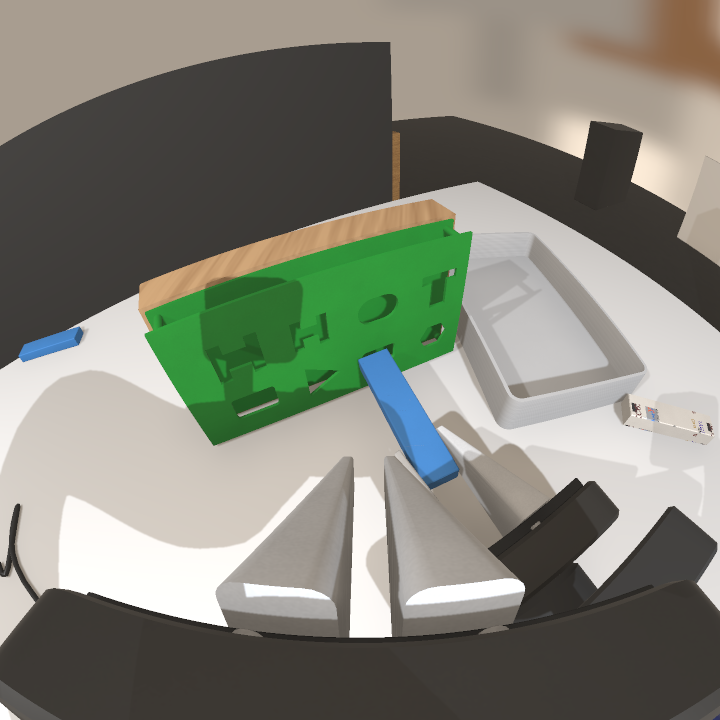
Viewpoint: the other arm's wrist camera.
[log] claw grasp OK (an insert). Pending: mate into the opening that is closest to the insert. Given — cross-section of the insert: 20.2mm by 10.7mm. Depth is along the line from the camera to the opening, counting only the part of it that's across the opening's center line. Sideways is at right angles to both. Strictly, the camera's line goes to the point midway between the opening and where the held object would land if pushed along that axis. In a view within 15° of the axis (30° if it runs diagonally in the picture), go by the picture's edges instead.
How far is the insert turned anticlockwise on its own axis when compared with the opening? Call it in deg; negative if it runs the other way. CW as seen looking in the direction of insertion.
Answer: +6

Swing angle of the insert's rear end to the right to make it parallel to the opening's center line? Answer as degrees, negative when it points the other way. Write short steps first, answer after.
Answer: Tip at [373, 358]
50 mm back along its center line: [407, 418]
If it were straight, that would be at [413, 416]
The difference has a component of 6.5 px to the left
At about 1.77 px/mm, that's 6.5 / 1.77 = 3.7 mm
Its rear end leans asin(3.7 / 50) = 4° that way, so its tip points to the right
Final answer: +4

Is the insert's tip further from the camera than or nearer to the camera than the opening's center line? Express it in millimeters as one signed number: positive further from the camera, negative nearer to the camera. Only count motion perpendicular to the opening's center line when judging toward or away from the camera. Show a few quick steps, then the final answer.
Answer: Tip at [373, 358], opening at [379, 356]
Gap along the axis ≈ 2.3 mm
Pushed straight in, it lands at [371, 356]
Its miss has a component of 3.8 px nearer to the camera
Scale that way ≈ 0.95 px/mm
Offset = 3.8 / 0.95 = 4.0 mm
Final answer: -4.0
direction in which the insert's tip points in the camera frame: [-0.36, -0.68, 0.64]
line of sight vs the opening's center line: 52 degrees
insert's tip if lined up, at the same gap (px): [380, 358]
